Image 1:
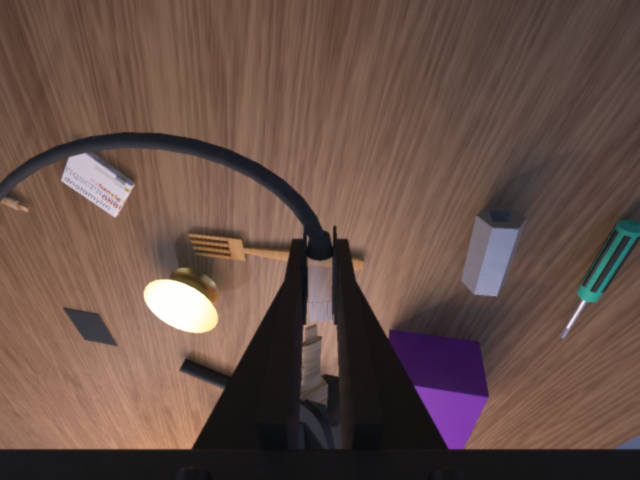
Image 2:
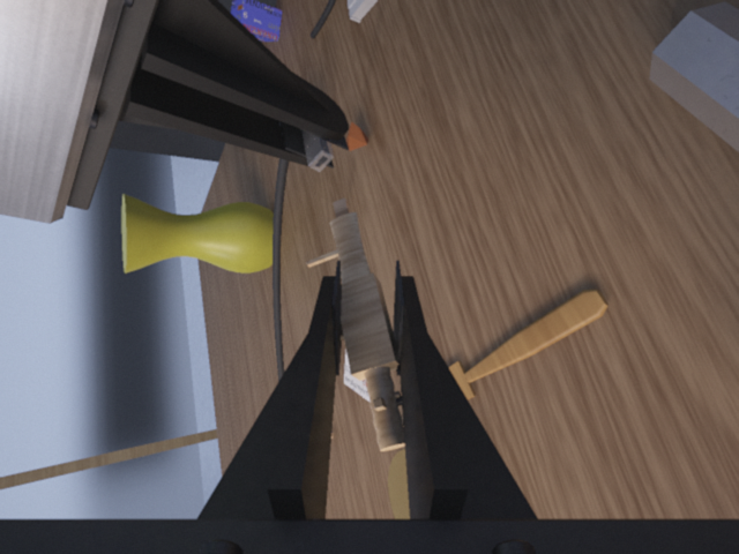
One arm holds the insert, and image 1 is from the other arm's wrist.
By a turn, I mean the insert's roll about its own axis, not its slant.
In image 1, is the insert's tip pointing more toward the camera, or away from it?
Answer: toward
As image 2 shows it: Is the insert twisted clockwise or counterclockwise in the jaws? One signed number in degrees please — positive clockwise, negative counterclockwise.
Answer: -20
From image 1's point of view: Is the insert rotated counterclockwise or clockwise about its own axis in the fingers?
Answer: clockwise
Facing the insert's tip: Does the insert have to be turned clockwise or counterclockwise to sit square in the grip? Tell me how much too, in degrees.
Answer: counterclockwise, 20 deg
